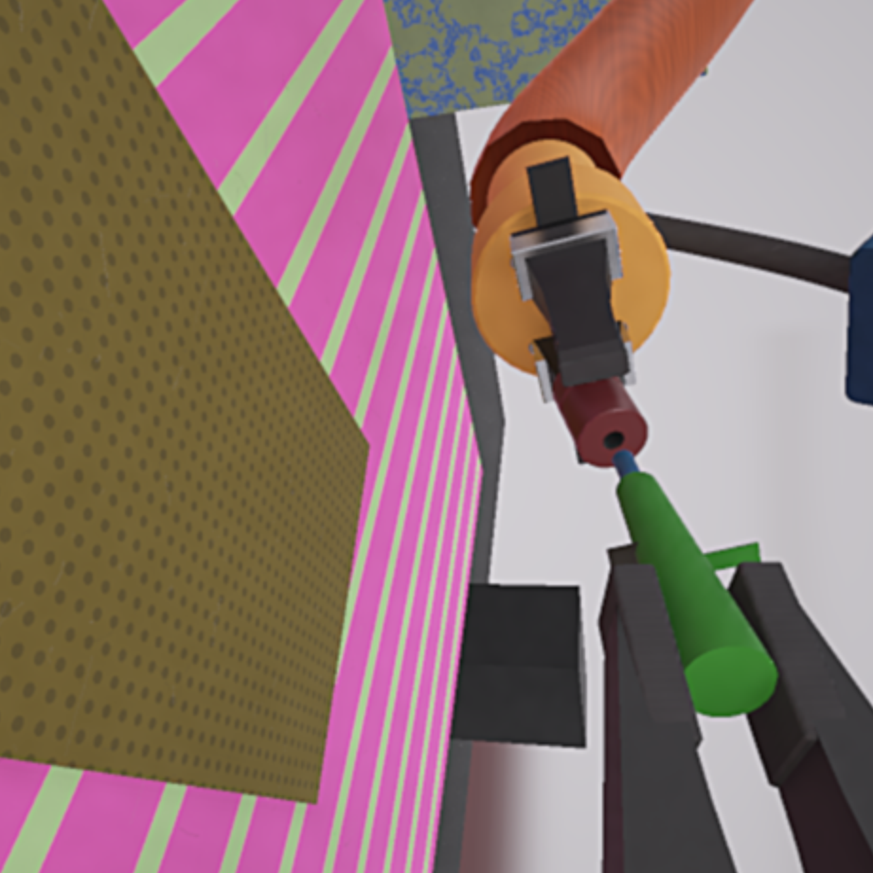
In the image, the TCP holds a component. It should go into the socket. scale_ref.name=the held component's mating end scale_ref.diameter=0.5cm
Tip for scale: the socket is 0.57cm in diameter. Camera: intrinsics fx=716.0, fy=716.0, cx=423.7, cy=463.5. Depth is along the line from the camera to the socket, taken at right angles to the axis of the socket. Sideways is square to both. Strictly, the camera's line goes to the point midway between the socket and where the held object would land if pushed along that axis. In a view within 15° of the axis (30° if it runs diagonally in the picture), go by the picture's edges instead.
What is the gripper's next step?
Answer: Swing the component's tail end 13° away from the camera, pivoting on its tip. Move the component 4.3 mm away from the camera. Then slide it straight in.
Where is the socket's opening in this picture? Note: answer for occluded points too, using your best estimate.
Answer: x=613, y=440
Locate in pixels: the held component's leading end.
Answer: x=622, y=458
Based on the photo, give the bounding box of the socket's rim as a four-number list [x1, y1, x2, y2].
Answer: [602, 431, 624, 449]
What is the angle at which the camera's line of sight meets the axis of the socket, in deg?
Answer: 40
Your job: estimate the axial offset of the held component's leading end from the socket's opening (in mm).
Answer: 12.6
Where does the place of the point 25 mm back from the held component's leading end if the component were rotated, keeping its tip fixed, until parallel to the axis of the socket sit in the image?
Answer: x=661, y=529
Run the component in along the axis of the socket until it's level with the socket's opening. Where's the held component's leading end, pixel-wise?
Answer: x=606, y=429
